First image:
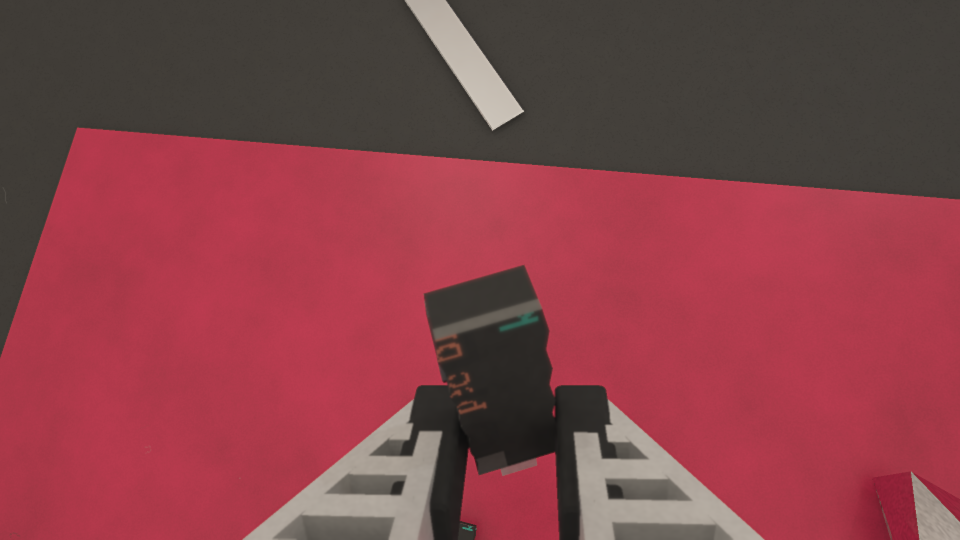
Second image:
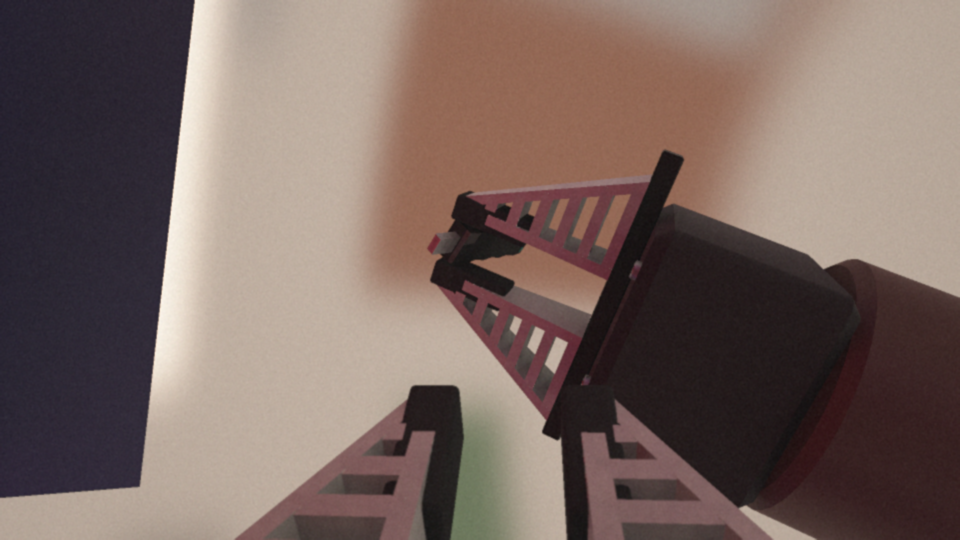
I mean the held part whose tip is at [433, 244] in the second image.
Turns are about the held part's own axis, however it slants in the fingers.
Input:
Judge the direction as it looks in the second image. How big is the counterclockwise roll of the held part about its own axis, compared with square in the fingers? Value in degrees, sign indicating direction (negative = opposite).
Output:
-17.0
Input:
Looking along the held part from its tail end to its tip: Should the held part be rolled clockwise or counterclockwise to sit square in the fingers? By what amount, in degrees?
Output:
17.0° clockwise
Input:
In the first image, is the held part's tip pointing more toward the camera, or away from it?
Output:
Away
